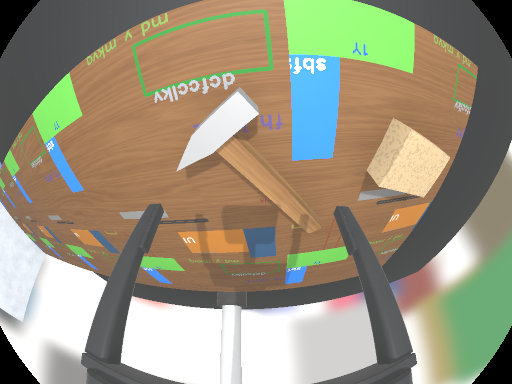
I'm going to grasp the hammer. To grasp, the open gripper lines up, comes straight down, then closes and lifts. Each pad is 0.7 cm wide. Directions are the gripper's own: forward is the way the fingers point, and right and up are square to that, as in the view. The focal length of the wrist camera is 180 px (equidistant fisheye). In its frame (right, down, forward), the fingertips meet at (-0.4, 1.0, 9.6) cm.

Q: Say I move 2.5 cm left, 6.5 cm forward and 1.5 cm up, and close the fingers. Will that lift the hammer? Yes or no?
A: Yes

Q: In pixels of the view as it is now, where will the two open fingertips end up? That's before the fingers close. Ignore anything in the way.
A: (161, 137) and (281, 135)
